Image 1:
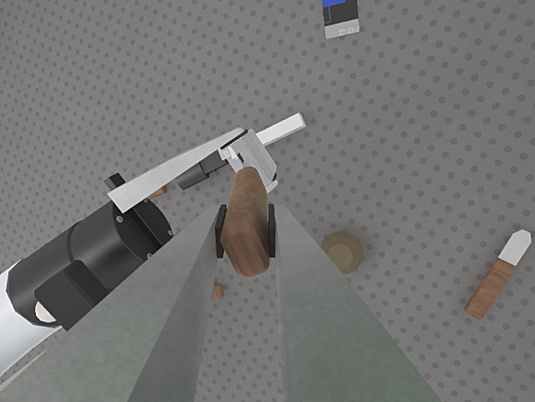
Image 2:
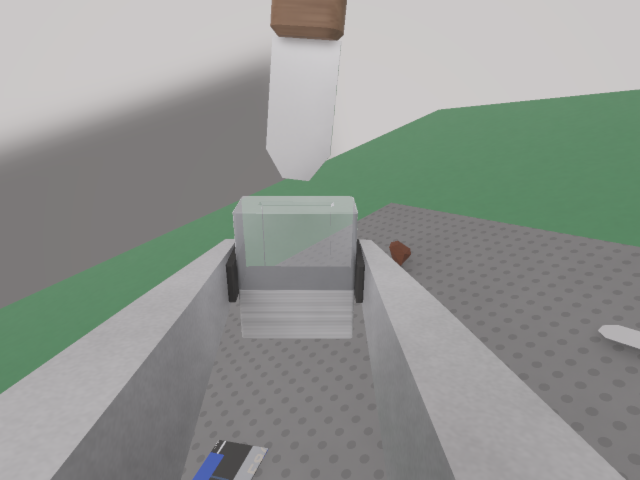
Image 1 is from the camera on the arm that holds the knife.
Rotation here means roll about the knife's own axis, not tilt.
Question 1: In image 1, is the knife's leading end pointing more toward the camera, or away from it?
away

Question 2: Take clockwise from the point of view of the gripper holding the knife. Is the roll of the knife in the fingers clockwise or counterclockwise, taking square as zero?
counterclockwise

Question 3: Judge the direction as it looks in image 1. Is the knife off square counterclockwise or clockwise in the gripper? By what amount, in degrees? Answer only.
counterclockwise, 22 deg

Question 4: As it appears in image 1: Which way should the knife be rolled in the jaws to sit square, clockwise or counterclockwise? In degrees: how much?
clockwise, 22 deg
